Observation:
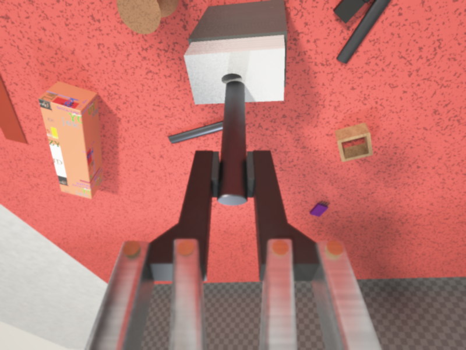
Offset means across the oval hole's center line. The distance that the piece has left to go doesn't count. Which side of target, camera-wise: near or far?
Far.
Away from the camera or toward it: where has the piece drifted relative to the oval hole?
Away from it
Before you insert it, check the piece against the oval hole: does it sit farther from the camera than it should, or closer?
Farther
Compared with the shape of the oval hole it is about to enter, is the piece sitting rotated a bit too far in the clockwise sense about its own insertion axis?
Yes
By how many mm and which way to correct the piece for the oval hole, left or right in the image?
3 mm left
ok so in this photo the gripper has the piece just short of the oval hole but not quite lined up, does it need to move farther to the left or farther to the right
farther to the left
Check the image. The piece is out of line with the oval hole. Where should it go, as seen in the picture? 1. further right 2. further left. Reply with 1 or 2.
2
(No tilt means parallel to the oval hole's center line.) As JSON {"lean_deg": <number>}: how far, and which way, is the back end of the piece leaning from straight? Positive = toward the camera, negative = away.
{"lean_deg": 2}
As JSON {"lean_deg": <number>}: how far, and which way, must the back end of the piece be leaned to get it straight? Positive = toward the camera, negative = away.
{"lean_deg": -2}
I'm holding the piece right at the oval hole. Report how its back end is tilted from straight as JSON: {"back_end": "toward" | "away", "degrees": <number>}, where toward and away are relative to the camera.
{"back_end": "toward", "degrees": 2}
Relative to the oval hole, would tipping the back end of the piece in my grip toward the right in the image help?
No
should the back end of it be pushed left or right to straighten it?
left
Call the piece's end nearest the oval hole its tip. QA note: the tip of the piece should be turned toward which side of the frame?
Right
